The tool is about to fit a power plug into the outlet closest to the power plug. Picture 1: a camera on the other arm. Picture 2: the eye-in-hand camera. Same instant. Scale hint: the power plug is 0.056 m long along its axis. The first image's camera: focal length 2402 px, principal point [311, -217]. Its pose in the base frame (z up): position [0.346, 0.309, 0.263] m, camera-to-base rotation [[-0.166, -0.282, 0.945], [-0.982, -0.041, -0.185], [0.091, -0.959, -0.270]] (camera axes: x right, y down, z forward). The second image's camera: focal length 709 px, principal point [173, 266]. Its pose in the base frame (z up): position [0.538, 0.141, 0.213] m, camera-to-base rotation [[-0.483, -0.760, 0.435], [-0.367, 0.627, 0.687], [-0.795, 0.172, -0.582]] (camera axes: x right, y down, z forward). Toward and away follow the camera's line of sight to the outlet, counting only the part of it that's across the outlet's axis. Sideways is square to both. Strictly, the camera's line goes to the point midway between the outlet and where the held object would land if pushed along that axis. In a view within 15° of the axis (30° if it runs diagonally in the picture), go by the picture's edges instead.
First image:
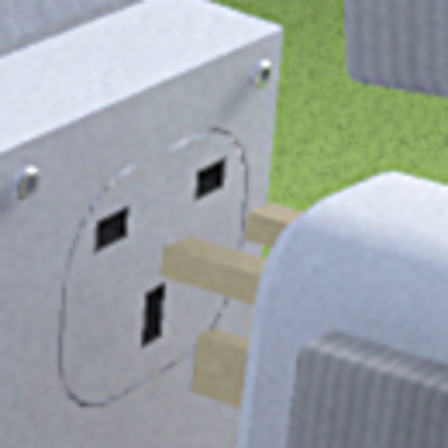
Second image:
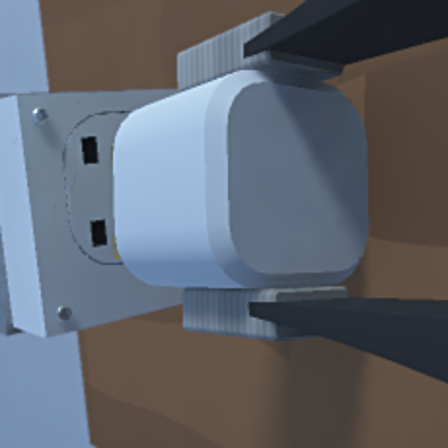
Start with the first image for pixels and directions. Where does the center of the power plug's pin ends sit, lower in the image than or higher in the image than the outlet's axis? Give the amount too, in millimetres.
lower, 2.2 mm

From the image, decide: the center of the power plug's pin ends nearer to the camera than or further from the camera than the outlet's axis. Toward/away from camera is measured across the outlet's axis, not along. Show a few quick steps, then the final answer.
The first image: tip at [206, 305], outlet at [157, 266]
The second image: tip at [150, 203], outlet at [124, 188]
Let g be the gap along the axis, d the offset away from the first image's camera, and s the offset downward in the first image
s ≈ 2.2 mm
In the first image it looks 8.2 mm out along the axis: 0.85 g + 0.52 d = 8.2
In the second image it looks 4.1 mm across the axis (down is positive): -0.89 d + 0.46 s = 4.1
Solving: g = 11.8 mm, d = -3.5 mm
=> nearer

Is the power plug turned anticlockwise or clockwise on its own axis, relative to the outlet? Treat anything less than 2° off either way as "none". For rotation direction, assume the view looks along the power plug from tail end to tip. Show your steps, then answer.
Across its tip, its midline runs from [196, 387] to [217, 222]
Matched to the outlet, that would run from [203, 382] to [210, 226]
So it's rolled about 9° clockwise
=> clockwise

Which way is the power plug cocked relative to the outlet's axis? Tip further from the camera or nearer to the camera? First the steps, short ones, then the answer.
Tip at [206, 305]
10 mm back along its center line: [271, 325]
If it were straight, that would be at [266, 331]
The difference has a component of 2.2 px further from the camera
At about 3.63 px/mm, that's 2.2 / 3.63 = 0.6 mm
Its tail end leans asin(0.6 / 10) = 3° that way, so its tip points nearer to the camera
=> nearer

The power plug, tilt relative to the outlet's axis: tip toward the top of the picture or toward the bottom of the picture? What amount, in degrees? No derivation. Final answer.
down, 5°

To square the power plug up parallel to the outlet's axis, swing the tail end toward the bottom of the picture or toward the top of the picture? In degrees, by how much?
down, 5°
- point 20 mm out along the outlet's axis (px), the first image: [274, 316]
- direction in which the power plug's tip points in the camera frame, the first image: [-0.87, -0.17, 0.46]
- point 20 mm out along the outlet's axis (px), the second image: [167, 187]
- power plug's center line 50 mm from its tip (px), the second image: [280, 183]
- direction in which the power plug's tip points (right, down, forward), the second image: [-0.55, 0.01, 0.83]
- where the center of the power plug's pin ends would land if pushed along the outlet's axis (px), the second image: [125, 203]
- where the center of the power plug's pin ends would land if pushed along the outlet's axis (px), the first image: [138, 276]

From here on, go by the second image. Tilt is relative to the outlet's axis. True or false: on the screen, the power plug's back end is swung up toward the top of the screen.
True

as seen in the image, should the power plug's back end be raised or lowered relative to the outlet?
it should be lowered.
